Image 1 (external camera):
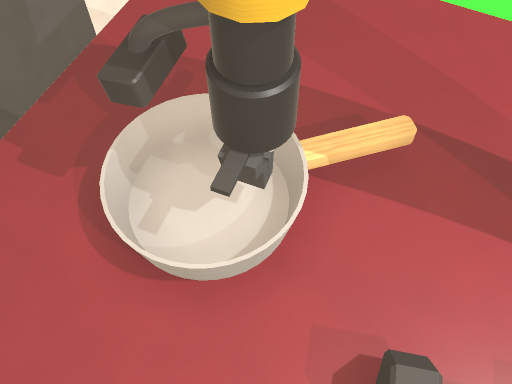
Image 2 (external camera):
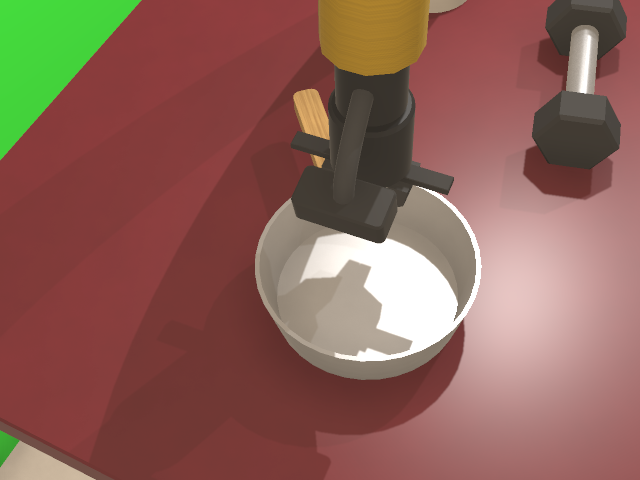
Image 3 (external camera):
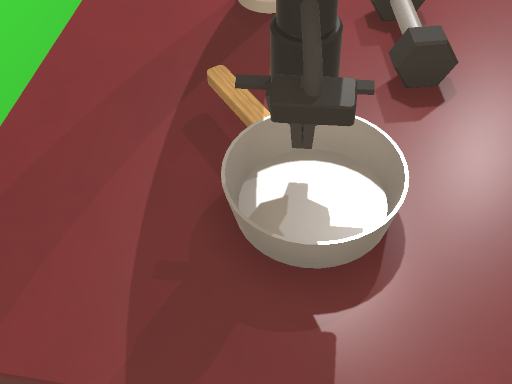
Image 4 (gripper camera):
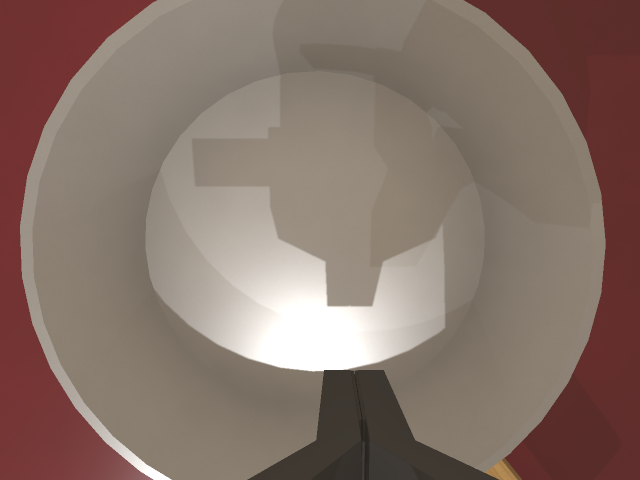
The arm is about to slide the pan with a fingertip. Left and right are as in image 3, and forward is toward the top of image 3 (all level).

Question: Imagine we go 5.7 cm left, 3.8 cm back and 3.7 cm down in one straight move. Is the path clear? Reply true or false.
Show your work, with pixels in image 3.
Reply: Path of the gripper's tip: (302, 140) to (243, 197)
Height above the table: 4.7 cm to 1.0 cm
After 7.0 cm, a finger hits the pan at (228, 155).
Answer: false
